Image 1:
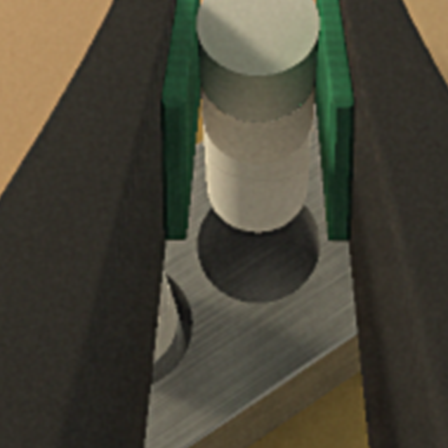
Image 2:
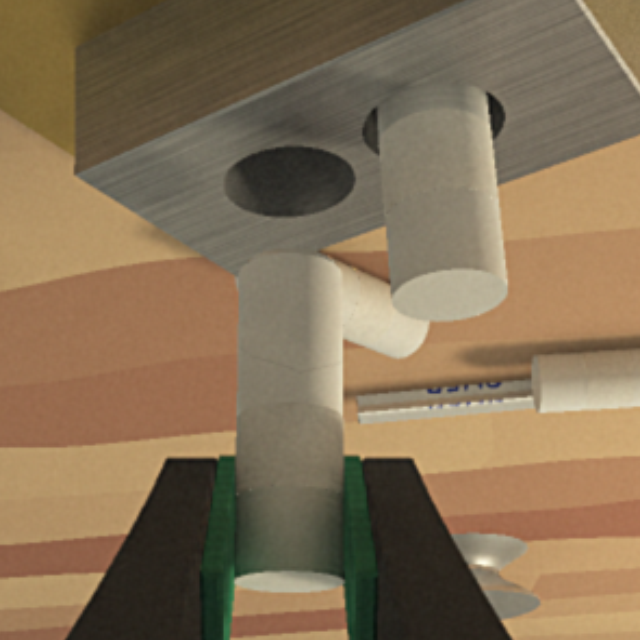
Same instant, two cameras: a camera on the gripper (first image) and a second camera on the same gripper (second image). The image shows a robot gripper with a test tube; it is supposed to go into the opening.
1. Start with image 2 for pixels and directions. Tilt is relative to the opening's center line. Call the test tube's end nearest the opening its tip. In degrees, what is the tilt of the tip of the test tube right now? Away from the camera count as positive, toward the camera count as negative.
-2°
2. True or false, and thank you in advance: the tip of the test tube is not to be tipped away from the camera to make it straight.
False
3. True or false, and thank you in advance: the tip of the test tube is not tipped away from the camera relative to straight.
True
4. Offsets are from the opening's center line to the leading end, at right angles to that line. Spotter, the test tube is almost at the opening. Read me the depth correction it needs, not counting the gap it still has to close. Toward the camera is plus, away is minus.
+3.8 mm
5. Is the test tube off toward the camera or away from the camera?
away from the camera
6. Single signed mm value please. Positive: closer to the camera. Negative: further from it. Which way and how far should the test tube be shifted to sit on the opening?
3.8
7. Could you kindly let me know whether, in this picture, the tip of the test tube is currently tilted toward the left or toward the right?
The tip is tilted toward the right.
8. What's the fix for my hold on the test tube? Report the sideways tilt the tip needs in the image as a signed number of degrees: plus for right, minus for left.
-3°
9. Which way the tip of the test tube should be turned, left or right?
It should be turned to the left.
